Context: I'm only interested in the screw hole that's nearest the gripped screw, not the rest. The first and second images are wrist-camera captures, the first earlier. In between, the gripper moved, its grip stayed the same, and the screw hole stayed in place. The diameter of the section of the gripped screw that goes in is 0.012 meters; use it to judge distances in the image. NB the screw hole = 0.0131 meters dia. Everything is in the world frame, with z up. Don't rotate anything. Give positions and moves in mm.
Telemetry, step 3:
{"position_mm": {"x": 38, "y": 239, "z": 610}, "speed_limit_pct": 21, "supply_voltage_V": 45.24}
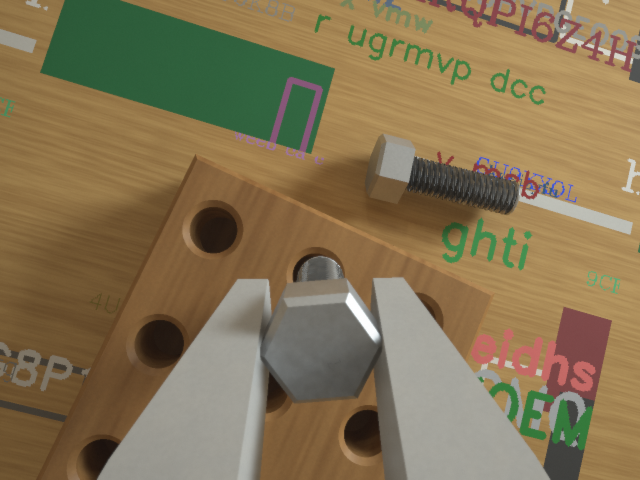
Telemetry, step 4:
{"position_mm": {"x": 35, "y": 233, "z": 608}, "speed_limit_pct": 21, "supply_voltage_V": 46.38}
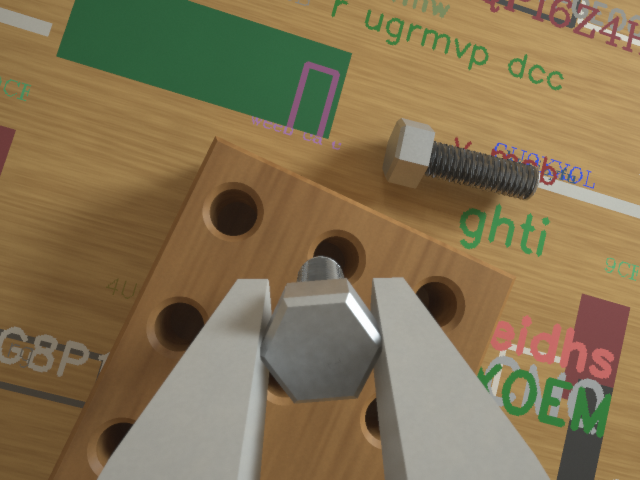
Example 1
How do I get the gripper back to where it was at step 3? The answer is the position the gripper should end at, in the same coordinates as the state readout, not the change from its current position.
{"x": 38, "y": 239, "z": 610}
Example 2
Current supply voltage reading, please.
46.38 V
